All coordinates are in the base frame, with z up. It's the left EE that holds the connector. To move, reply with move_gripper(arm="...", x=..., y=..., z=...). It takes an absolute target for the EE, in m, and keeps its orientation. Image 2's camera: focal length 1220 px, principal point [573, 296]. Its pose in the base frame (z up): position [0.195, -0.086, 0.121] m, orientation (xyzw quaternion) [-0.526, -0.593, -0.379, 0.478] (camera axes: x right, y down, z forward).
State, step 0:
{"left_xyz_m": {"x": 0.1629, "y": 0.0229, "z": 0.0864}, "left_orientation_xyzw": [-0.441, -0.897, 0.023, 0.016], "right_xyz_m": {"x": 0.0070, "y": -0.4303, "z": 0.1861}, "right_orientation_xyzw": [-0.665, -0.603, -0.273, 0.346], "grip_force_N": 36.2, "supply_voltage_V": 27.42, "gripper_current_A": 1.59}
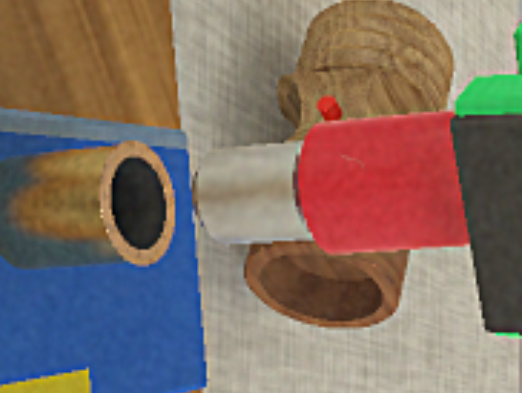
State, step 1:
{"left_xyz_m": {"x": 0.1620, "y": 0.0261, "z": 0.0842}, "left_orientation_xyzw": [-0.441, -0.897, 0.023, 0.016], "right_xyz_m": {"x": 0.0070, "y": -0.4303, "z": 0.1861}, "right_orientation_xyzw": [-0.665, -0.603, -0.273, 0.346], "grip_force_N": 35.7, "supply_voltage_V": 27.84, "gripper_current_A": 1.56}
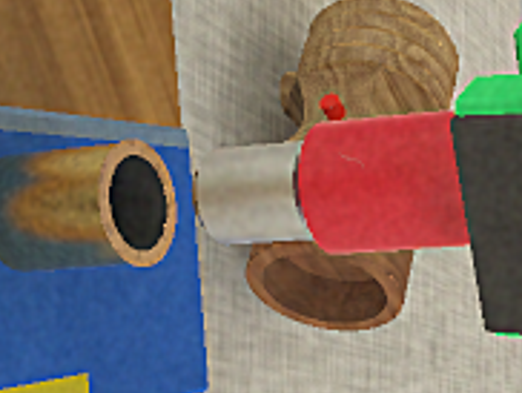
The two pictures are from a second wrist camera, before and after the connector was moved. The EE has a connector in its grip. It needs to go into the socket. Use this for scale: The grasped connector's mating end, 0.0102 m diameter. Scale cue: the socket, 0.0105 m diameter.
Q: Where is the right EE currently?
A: {"x": 0.0070, "y": -0.4303, "z": 0.1861}

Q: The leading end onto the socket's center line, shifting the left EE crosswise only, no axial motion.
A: move_gripper(arm="left", x=0.1620, y=0.0260, z=0.0842)
